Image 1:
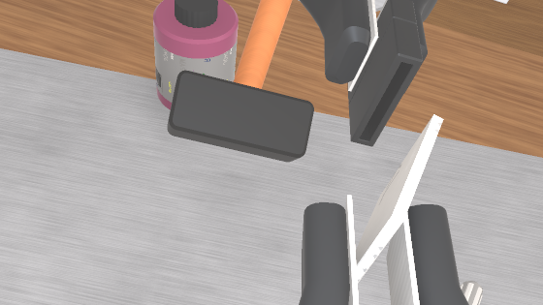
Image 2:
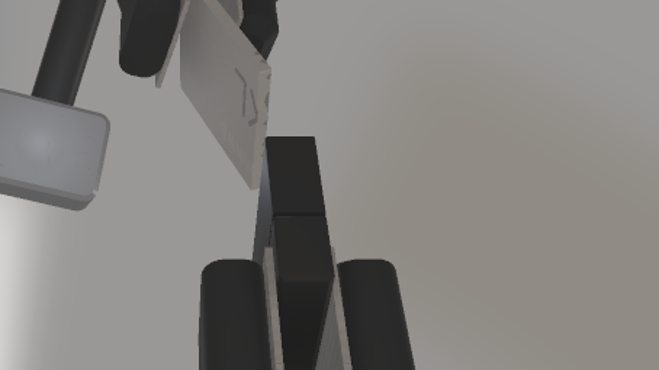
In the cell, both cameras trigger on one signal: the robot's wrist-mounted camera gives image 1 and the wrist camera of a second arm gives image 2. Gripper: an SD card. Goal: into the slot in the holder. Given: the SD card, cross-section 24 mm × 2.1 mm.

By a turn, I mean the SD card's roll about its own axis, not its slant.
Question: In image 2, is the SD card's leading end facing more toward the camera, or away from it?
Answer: toward
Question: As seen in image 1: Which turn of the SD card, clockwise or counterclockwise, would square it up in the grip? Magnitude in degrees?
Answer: counterclockwise, 19 degrees
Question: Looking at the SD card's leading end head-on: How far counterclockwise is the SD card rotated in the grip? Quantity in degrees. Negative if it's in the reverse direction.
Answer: 19
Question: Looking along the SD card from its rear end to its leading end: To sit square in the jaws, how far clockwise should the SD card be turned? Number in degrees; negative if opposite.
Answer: -19
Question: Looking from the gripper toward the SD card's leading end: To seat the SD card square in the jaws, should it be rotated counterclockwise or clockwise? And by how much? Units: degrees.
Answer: counterclockwise, 19 degrees
